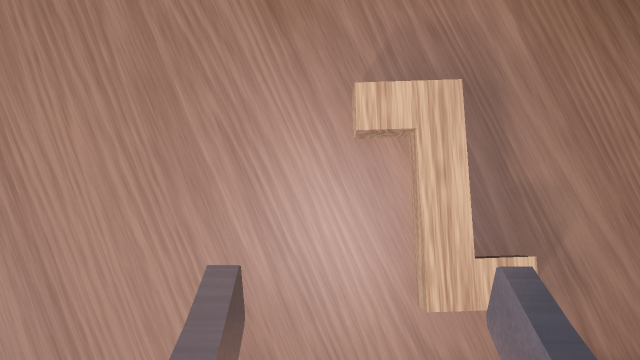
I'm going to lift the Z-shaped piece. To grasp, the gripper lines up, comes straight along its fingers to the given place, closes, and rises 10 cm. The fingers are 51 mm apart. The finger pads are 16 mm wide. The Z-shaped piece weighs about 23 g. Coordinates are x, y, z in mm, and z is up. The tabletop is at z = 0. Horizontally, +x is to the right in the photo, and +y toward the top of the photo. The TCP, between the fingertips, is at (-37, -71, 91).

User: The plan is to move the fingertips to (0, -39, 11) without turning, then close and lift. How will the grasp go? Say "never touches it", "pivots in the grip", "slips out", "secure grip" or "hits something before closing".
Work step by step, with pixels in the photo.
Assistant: Open fingertips: (375, 181) and (511, 182)
Their height above the table: 11 mm
Way in: clear.
The fingers overlap it by 11 mm from their tips.
Width at the pads: 18 mm
Once gripped, the pads press on it head-on.
Weight: about 23 g
Center of mass: (439, 194)
The pads can hold that.
Answer: secure grip
